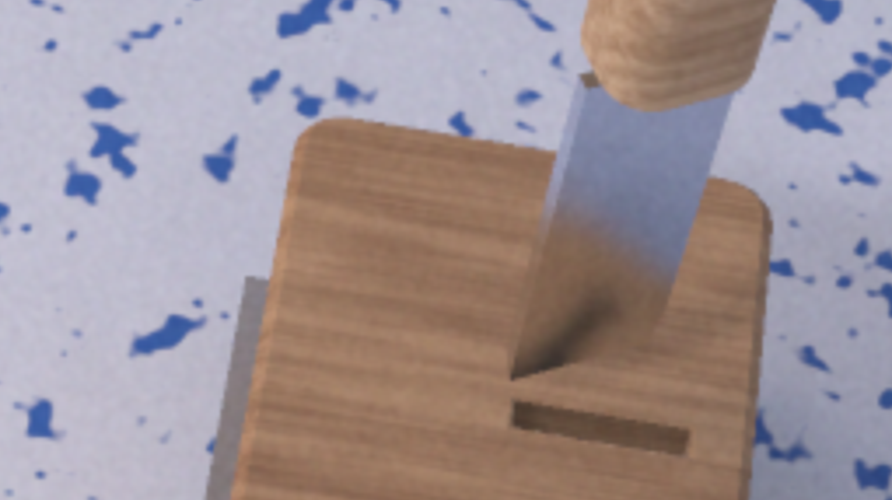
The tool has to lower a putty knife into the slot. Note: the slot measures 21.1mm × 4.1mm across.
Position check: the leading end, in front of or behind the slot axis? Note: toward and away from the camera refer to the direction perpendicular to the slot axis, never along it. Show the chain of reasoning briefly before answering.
Leading end at (577, 358), slot at (602, 426)
Gap along the axis ≈ 6.5 mm
Pushed straight in, it lands at (569, 390)
Its miss has a component of 26.6 px away from the viewer
Scale that way ≈ 6.75 px/mm
Offset = 26.6 / 6.75 = 3.9 mm
Answer: Behind
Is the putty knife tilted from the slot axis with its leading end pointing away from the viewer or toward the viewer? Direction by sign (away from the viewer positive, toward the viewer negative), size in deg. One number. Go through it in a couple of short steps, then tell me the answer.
If it were straight, the putty knife would be seen about 37° from end-on
It's seen about 36° from end-on
Its top leans 37 - 36 = 1° toward the viewer, so its leading end points away from the viewer
Answer: 1
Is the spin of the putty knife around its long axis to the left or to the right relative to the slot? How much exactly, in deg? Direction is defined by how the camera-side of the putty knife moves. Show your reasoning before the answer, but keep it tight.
Across its leading end, its midline runs from (507, 377) to (645, 339)
Matched to the slot, that would run from (502, 345) to (652, 371)
So it's rolled about 30° to the right
Answer: Right, 30°
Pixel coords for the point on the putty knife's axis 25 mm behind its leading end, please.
(613, 234)
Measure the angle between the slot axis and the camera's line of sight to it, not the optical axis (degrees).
36°
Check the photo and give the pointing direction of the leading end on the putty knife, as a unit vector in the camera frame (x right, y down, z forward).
[-0.05, 0.58, 0.82]
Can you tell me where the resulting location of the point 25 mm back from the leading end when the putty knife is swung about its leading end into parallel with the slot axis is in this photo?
(609, 228)
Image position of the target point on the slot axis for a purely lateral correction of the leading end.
(610, 394)
